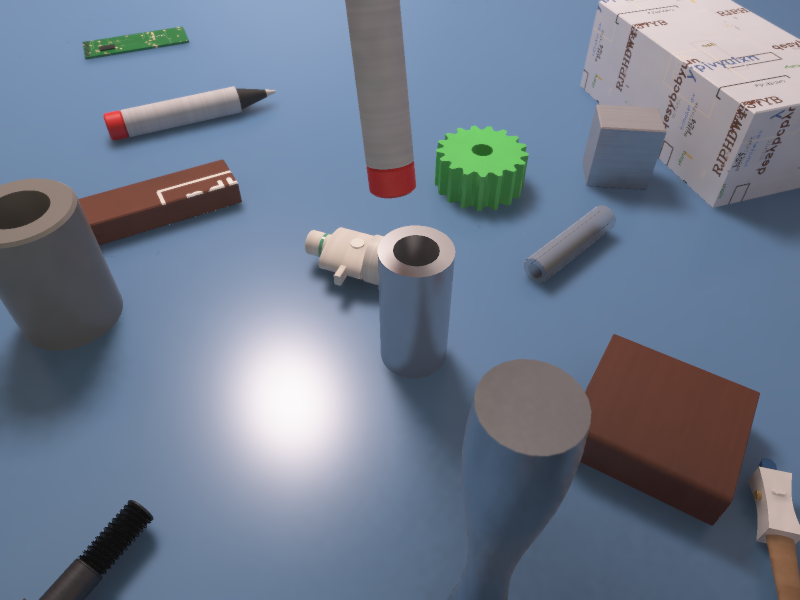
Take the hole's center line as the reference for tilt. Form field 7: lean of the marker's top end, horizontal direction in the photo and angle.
Left, 6°

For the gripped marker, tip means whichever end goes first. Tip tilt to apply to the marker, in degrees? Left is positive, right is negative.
+6°

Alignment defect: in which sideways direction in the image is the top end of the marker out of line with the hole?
Left

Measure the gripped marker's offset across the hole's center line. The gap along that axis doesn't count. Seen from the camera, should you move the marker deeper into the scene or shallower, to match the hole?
Shallower

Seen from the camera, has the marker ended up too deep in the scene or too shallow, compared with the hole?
Too deep

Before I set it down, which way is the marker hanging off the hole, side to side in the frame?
Left

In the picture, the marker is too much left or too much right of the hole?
Too much left

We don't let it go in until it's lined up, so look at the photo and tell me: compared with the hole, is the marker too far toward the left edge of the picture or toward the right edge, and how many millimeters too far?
Toward the left edge, 8 mm

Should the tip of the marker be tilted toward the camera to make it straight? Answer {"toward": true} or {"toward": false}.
{"toward": false}

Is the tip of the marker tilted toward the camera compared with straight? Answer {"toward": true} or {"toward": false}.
{"toward": true}

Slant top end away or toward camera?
toward
